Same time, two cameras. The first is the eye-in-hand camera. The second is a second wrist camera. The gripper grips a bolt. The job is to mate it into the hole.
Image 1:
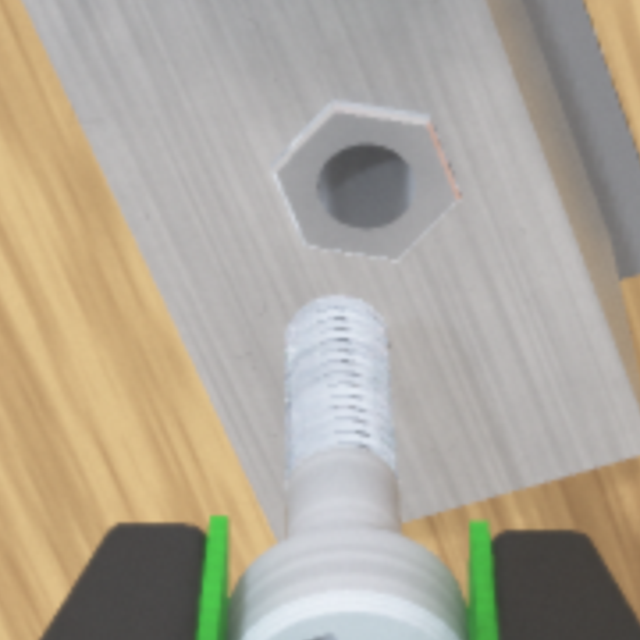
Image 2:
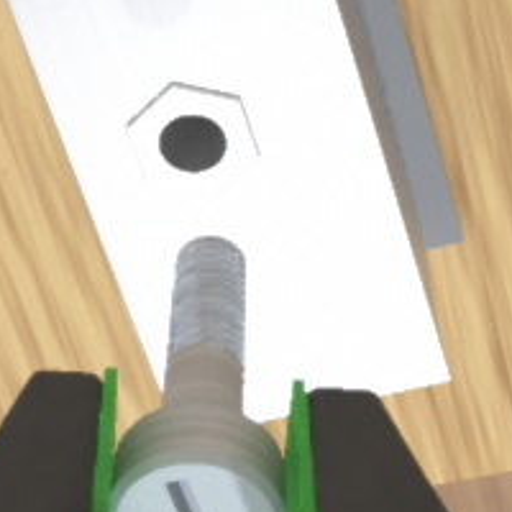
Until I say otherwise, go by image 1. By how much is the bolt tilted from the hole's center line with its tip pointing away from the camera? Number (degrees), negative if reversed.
0
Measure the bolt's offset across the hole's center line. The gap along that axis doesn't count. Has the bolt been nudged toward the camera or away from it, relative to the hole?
Toward it
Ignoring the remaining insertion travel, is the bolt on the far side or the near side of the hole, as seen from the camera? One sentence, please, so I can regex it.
It is on the near side.
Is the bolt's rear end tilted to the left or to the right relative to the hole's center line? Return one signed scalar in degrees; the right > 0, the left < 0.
1
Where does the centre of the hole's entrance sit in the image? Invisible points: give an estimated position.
(366, 186)
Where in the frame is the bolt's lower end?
(336, 336)
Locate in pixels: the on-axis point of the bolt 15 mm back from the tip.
(341, 467)
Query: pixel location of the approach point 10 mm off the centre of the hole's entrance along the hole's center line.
(367, 253)
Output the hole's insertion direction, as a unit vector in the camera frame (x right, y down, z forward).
[0.01, -0.38, 0.92]
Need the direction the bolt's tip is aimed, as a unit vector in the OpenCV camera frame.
[-0.01, -0.38, 0.92]
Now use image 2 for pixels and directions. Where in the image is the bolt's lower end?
(211, 263)
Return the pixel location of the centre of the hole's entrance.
(192, 143)
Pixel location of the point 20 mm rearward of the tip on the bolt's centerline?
(203, 394)
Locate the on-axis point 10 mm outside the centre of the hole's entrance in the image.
(190, 192)
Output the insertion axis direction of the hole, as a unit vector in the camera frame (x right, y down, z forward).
[0.04, -0.38, 0.92]
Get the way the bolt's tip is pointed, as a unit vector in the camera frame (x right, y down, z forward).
[0.06, -0.38, 0.92]
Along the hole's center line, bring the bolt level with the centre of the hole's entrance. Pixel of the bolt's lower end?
(213, 149)
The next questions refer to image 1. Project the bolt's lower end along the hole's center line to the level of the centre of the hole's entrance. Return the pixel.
(336, 180)
